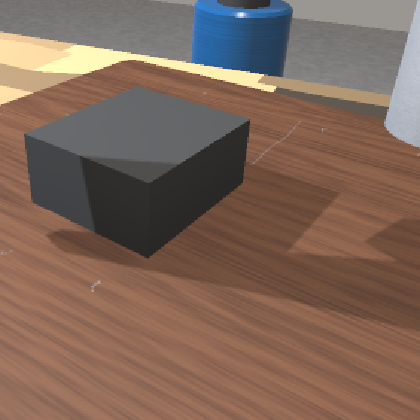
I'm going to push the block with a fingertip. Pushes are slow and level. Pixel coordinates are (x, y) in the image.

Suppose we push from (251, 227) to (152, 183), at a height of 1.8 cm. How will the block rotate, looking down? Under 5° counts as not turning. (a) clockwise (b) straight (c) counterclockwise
a
